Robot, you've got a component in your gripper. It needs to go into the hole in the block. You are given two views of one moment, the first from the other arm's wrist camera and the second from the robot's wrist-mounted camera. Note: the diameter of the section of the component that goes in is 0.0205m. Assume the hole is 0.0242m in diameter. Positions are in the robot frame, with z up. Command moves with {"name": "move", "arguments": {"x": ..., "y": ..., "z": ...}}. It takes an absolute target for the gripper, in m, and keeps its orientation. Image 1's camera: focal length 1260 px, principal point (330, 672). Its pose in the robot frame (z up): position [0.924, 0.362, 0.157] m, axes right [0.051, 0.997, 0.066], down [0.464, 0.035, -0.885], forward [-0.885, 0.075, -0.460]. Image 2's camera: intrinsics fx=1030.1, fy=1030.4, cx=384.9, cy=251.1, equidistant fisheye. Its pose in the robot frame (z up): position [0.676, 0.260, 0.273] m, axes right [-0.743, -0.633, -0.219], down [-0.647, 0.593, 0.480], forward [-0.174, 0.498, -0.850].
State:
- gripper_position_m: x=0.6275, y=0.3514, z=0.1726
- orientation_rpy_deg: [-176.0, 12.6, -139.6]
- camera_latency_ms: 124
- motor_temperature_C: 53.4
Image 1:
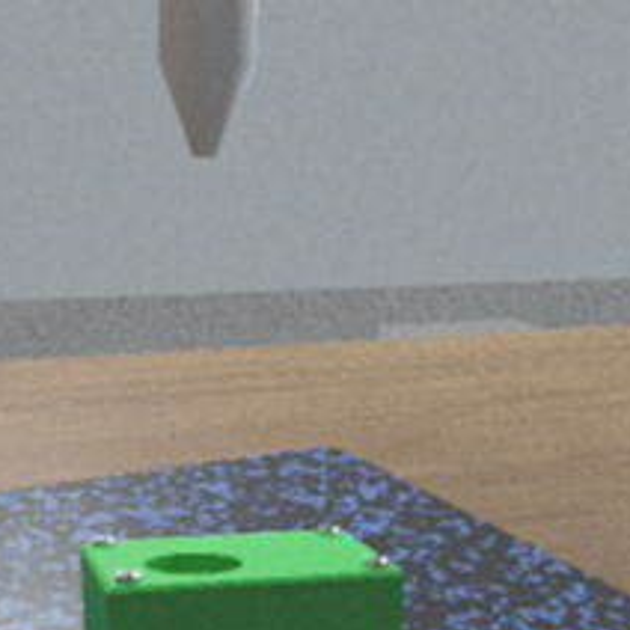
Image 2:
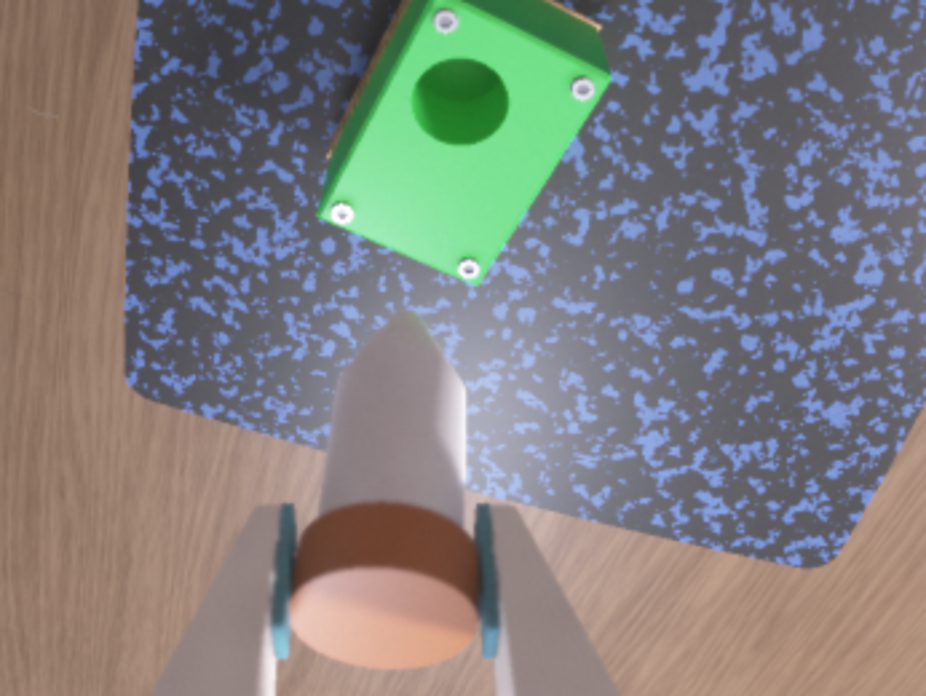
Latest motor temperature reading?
53.4 C
